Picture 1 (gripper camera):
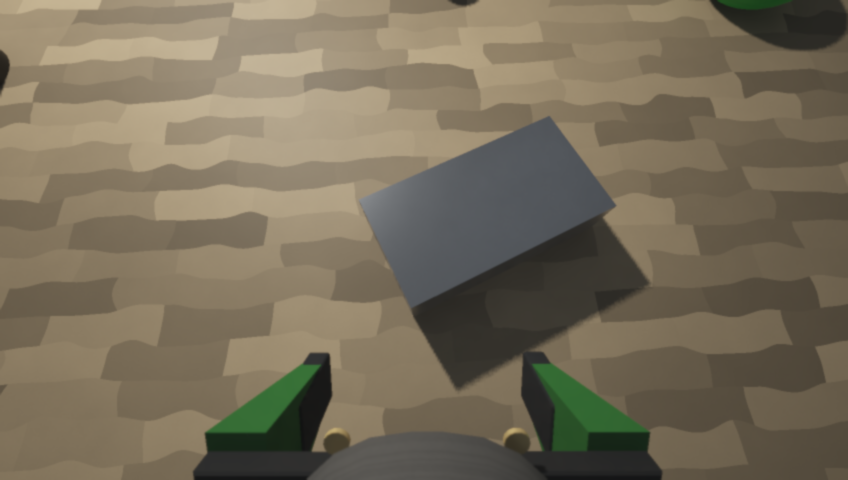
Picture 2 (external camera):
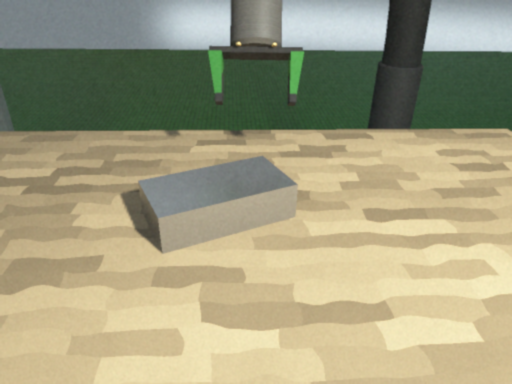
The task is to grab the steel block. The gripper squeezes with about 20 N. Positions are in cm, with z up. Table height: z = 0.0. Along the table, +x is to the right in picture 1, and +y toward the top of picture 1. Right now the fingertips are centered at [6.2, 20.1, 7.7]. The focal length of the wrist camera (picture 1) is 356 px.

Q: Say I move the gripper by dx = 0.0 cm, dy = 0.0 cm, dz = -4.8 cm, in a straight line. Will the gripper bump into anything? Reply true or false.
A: false
